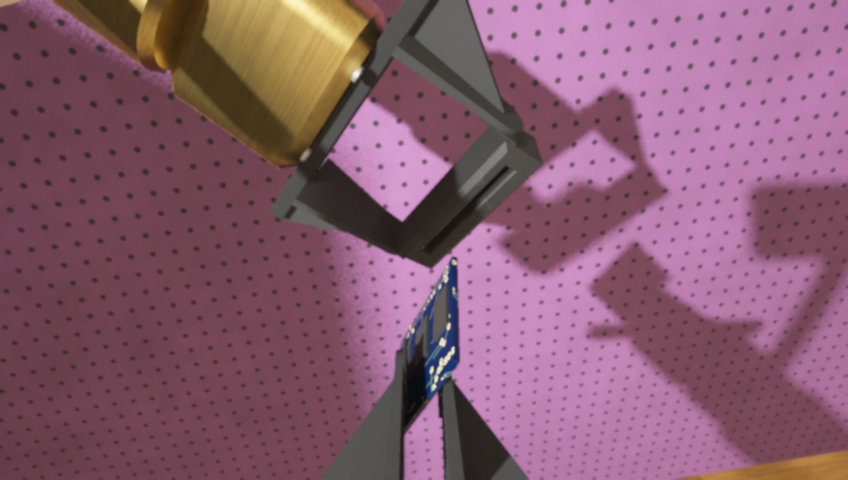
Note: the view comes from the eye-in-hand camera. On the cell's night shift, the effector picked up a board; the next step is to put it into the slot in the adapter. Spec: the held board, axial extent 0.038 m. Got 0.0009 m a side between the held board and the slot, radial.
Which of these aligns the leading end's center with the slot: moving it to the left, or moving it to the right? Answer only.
Right

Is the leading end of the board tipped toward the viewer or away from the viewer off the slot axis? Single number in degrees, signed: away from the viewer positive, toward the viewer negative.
7

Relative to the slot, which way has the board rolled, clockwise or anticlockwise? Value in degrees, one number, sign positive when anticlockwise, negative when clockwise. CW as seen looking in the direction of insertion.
13

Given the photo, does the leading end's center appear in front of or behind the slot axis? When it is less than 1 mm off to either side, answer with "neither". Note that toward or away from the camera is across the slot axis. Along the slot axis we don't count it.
Behind

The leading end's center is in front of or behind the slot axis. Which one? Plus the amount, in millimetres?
Behind, 15.6 mm

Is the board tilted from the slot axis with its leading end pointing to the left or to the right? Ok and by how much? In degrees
Right, 3°

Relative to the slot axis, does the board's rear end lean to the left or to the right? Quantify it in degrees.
Left, 3°

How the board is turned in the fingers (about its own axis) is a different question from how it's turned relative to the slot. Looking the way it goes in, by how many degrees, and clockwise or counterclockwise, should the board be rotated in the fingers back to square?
It should be rotated 23° counterclockwise back to square.

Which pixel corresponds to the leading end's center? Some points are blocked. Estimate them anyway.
(427, 302)

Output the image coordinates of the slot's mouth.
(463, 214)

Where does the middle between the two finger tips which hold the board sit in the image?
(422, 356)

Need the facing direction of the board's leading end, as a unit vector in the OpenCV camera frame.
[0.06, -0.64, 0.77]

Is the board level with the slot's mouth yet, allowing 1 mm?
No

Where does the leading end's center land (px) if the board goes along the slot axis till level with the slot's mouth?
(424, 250)

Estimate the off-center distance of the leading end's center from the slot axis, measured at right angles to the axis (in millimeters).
21.2 mm

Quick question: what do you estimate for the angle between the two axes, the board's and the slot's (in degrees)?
7°
